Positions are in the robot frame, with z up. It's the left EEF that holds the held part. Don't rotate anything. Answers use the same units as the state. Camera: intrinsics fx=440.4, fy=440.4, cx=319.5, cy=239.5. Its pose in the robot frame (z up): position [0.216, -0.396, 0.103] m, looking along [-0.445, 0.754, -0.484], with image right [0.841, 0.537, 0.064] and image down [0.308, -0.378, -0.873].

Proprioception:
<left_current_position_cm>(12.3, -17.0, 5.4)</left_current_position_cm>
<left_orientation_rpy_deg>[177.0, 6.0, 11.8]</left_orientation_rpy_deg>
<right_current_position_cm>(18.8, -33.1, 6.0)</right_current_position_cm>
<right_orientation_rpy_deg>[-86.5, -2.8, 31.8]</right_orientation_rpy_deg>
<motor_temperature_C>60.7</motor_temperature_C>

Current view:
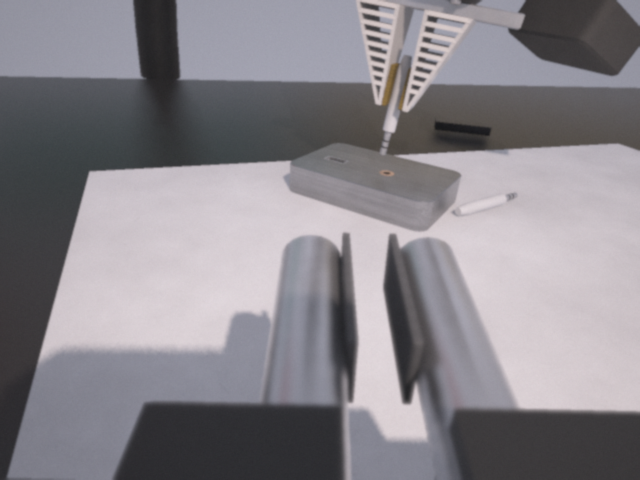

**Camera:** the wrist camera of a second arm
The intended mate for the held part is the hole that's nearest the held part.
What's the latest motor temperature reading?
60.7 C
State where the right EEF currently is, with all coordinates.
(18.8, -33.1, 6.0)
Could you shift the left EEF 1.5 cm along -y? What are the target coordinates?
(12.3, -18.5, 5.4)
